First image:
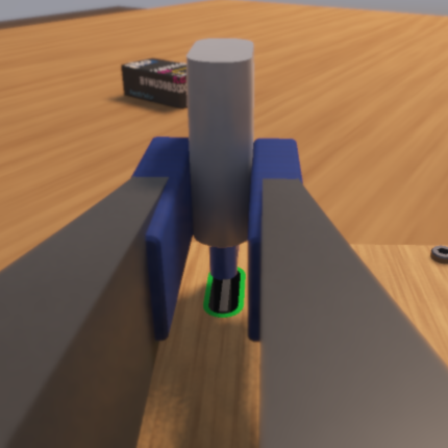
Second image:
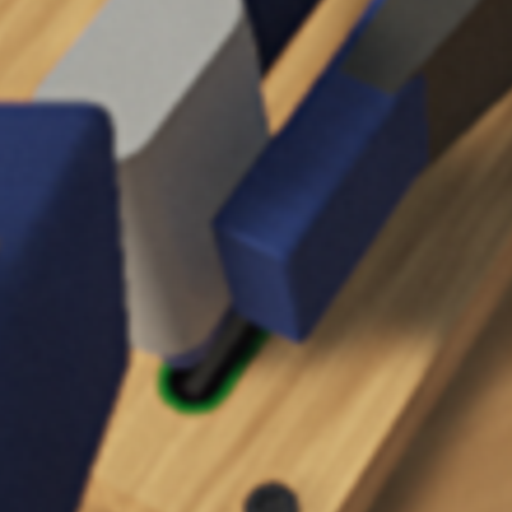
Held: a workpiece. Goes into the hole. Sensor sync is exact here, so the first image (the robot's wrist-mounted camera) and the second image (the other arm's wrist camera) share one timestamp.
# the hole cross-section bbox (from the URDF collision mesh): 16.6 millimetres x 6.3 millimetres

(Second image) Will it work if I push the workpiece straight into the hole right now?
Yes. It's lined up and straight, so guide it straight in.
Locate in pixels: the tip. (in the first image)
(225, 258)
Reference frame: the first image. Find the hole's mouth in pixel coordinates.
(225, 289)
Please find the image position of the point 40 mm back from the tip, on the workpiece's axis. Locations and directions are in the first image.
(222, 65)
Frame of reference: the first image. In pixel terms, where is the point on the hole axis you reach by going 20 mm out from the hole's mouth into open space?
(223, 207)
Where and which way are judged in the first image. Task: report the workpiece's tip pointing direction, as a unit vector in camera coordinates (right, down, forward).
[-0.02, 0.90, 0.44]
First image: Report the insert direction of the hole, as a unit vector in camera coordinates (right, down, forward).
[-0.01, 0.90, 0.44]
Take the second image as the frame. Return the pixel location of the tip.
(211, 305)
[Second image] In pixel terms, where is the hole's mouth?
(222, 340)
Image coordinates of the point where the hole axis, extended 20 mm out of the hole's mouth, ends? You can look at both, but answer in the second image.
(195, 246)
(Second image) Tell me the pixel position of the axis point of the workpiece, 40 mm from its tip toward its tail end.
(142, 77)
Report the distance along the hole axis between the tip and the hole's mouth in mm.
8 mm
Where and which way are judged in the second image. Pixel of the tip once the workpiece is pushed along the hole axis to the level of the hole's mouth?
(221, 339)
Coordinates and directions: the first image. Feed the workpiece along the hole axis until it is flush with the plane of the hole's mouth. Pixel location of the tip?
(225, 289)
